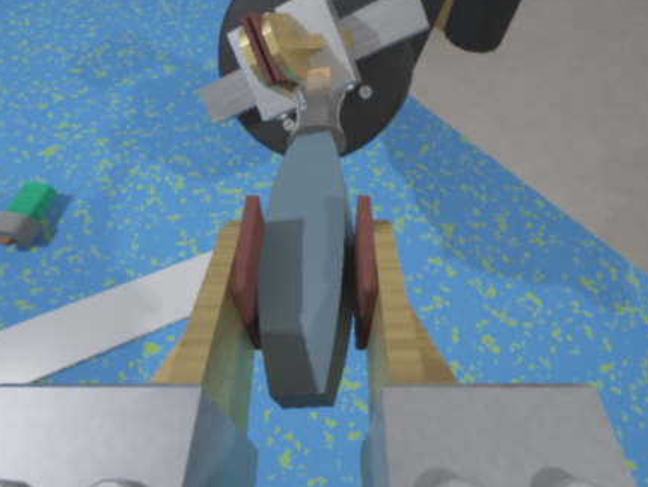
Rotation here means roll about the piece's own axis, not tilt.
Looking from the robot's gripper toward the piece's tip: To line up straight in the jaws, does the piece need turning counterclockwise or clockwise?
clockwise
